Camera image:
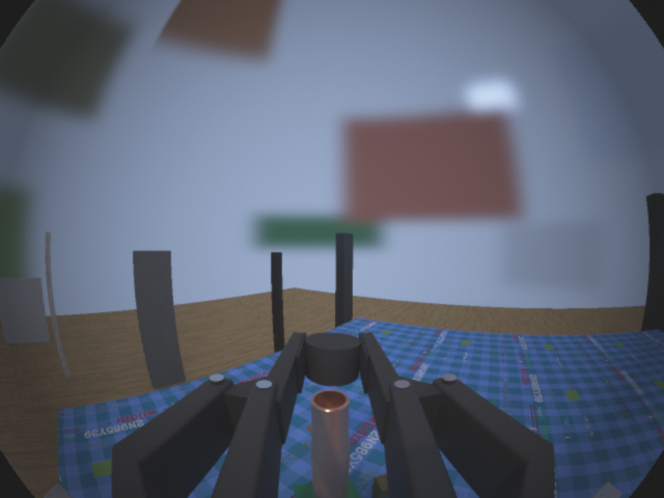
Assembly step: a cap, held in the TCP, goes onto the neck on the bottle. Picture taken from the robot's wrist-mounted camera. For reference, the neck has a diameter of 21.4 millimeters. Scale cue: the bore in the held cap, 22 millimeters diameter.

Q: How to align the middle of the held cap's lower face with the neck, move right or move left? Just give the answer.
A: Left

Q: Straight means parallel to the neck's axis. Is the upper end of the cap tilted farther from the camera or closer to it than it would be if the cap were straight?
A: farther

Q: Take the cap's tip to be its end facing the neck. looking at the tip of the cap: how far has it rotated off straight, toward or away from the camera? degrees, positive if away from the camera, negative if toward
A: -3°

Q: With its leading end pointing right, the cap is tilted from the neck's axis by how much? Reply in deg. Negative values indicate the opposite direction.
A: -2

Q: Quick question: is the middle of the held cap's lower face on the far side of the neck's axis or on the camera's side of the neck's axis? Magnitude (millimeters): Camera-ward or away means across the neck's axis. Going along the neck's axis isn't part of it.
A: 7.4 mm to the camera's side
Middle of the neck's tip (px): (330, 399)
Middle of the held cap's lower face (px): (331, 374)
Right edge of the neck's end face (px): (348, 398)
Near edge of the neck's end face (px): (330, 410)
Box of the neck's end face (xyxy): [311, 389, 348, 410]
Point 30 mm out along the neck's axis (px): (329, 351)
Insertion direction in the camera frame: [0.00, 1.00, 0.00]
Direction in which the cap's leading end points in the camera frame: [-0.04, 1.00, -0.06]
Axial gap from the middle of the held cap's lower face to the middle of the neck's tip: 20.8 mm
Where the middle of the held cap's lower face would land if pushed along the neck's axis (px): (331, 407)
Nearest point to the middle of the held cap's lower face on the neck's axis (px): (329, 367)
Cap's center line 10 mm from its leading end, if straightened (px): (331, 356)
